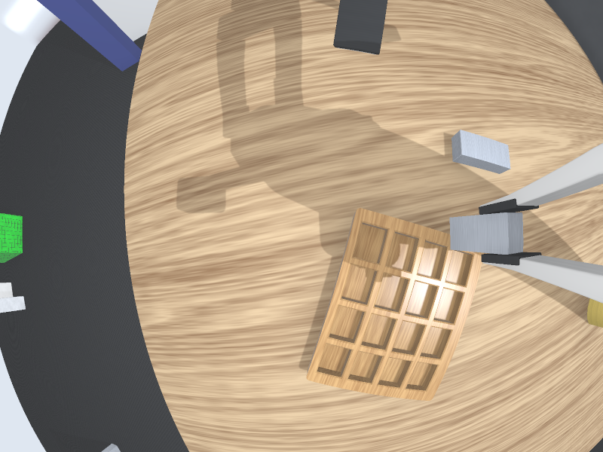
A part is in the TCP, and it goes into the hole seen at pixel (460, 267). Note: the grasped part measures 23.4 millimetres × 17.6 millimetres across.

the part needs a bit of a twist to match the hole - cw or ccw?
cw

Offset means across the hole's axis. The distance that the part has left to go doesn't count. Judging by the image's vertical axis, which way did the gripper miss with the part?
Up

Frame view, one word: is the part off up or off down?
up

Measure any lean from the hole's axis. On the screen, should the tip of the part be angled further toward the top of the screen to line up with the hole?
No

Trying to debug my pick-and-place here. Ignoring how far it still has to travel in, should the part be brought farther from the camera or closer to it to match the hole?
Farther

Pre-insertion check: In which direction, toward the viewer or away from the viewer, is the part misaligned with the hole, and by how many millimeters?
Toward the viewer, 5.0 mm

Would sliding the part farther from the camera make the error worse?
No

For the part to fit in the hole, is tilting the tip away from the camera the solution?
Yes

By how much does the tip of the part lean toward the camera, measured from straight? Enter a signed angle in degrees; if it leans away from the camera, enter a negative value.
12°
